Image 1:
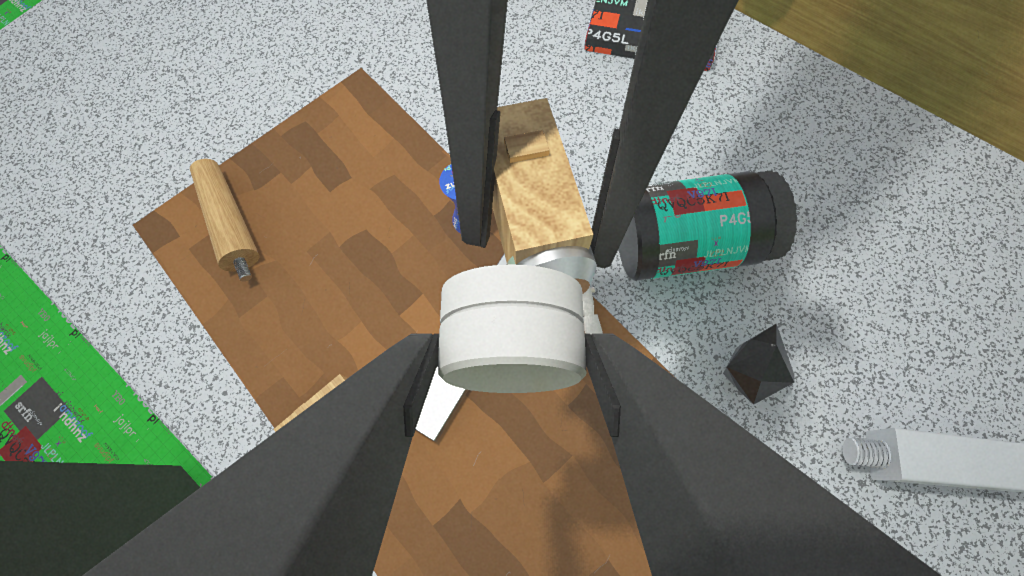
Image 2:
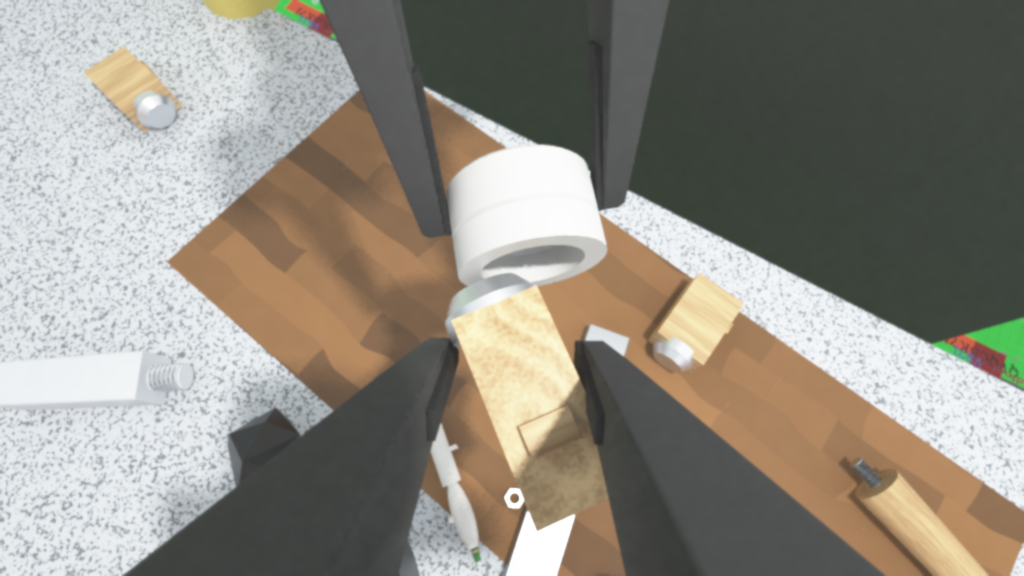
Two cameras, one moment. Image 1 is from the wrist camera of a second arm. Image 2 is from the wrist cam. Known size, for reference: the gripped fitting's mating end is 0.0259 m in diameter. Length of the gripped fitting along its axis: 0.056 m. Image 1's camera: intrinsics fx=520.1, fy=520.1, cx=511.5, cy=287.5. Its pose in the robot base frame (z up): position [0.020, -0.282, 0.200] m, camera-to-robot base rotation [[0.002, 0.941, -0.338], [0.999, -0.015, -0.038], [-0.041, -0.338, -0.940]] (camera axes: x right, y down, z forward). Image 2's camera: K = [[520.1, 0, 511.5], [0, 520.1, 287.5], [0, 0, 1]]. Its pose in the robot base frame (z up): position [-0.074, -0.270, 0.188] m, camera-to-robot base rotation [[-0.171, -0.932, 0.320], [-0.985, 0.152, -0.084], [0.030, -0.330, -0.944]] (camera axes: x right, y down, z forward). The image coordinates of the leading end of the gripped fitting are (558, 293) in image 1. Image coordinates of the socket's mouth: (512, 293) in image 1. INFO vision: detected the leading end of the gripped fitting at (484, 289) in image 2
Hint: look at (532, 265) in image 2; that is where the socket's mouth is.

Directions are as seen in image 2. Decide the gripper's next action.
Tilt the gripped fitting's back end 13° to the left, pivoting on its leading end. Move the gripped fitting 14 mm to the right and 5 mm nearer to the camera. Then push it straight in.
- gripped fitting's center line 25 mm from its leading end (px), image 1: (536, 219)
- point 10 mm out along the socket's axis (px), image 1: (512, 260)
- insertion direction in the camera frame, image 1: [0.00, 0.93, -0.37]
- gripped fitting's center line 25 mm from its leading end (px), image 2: (521, 377)
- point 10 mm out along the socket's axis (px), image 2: (540, 303)
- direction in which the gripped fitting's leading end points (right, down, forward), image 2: [-0.39, -0.89, 0.25]
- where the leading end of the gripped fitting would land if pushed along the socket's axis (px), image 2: (482, 281)
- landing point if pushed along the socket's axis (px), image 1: (558, 301)
